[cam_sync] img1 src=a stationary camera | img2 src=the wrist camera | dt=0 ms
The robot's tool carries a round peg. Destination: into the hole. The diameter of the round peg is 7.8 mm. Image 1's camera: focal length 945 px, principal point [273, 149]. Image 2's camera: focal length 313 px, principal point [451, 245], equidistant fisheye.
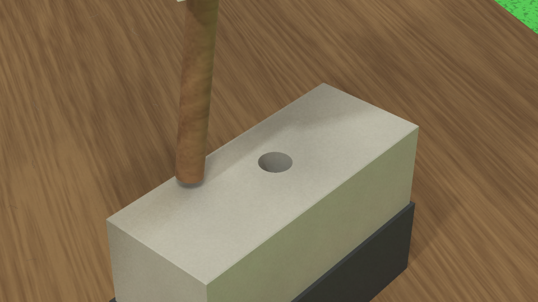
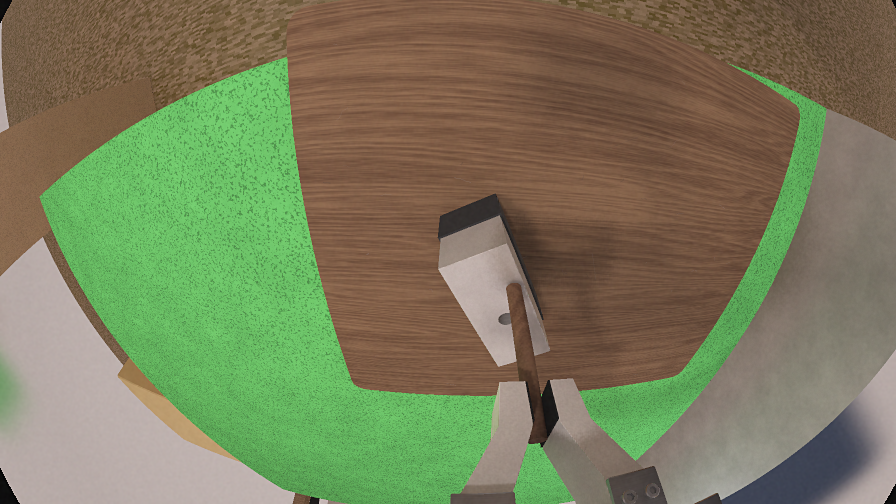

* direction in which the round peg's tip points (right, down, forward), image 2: [0.01, -0.62, 0.78]
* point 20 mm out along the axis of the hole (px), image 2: [511, 346]
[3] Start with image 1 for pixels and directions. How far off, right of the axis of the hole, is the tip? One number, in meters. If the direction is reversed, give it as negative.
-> -0.0234
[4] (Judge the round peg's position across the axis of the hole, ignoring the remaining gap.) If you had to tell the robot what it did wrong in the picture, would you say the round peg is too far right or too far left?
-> I'd say it's too far left.
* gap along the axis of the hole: 0.0027 m
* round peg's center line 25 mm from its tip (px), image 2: [520, 327]
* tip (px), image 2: [513, 288]
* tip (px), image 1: [189, 174]
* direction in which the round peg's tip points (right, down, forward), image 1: [-0.11, 0.83, 0.55]
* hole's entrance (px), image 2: [506, 319]
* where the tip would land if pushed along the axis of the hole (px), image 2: [512, 284]
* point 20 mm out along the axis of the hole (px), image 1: [276, 101]
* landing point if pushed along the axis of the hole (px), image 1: [189, 182]
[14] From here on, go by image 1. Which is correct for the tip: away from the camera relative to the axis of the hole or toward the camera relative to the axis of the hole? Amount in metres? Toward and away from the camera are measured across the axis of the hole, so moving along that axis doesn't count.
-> toward, 0.0086 m
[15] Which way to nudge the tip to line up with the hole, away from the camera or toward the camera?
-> away
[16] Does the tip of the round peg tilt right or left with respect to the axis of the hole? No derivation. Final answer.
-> left
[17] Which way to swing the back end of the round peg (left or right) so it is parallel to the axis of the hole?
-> left
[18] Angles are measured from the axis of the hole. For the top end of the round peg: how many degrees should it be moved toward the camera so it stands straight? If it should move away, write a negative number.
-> +2°
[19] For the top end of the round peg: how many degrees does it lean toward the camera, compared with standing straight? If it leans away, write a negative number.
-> -2°
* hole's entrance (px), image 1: [275, 162]
